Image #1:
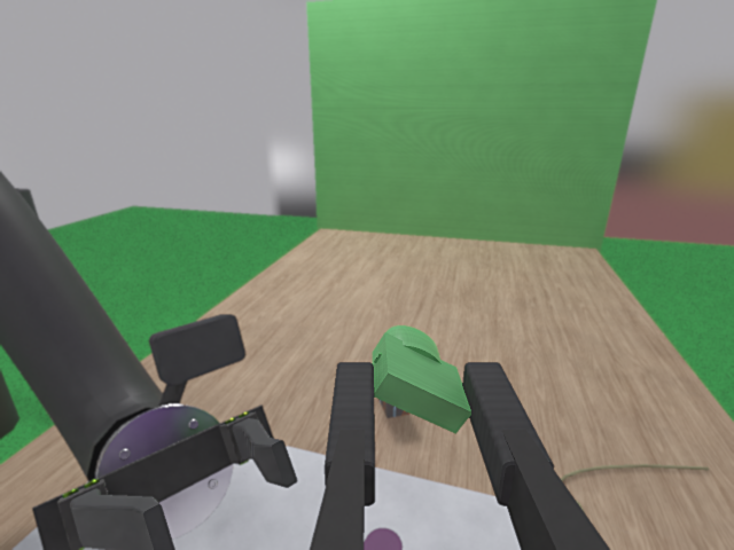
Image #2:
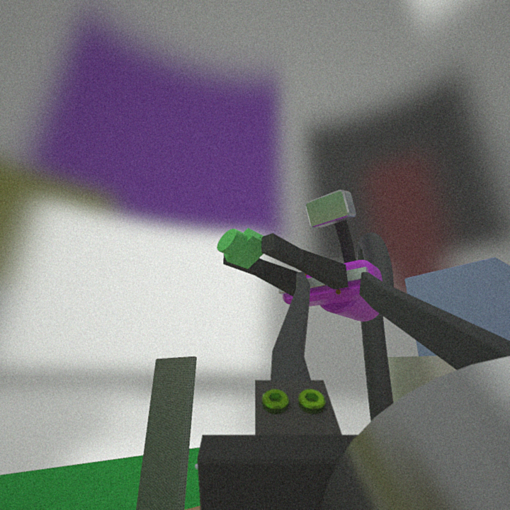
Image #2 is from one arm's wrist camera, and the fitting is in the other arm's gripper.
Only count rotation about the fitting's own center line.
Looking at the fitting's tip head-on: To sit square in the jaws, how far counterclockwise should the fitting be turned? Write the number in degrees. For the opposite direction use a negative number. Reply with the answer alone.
-29
